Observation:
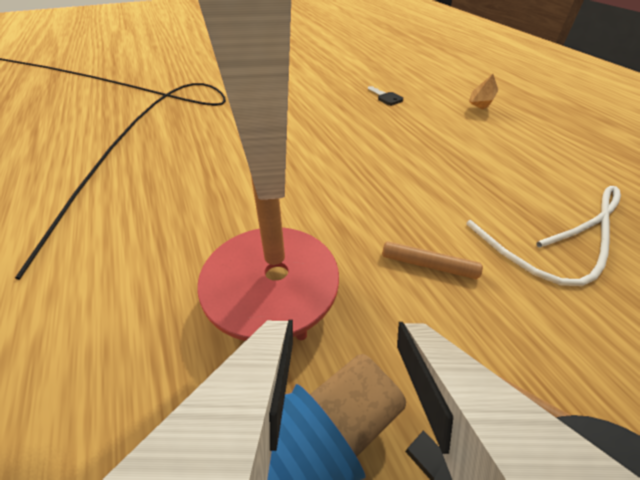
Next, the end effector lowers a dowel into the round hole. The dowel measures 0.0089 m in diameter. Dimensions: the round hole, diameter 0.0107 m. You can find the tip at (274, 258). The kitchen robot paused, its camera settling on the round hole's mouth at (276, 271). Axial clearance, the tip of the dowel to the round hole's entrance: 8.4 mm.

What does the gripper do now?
It's lined up and straight, so guide it straight in.
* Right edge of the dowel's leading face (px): (282, 257)
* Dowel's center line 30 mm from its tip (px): (267, 204)
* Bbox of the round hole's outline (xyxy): [264, 262, 288, 280]
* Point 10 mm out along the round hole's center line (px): (274, 256)
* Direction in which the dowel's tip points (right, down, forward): [-0.01, 0.70, 0.71]
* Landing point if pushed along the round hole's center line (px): (276, 271)
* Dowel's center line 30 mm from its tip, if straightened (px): (267, 204)
